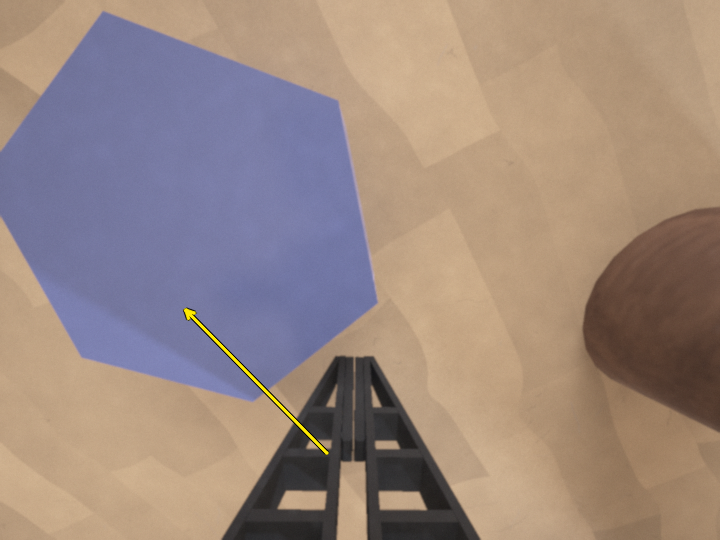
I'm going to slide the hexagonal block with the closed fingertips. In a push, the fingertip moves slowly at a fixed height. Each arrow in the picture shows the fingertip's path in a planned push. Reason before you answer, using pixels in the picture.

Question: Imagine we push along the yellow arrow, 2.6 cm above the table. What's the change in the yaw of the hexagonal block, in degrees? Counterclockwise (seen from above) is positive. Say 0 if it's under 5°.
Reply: Center of mass: (230, 227)
Path: (326, 453) to (185, 310)
Looking along the push, its line passes 1.7 cm left of the center of mass.
Pushing on the left turns it clockwise.
Answer: -18
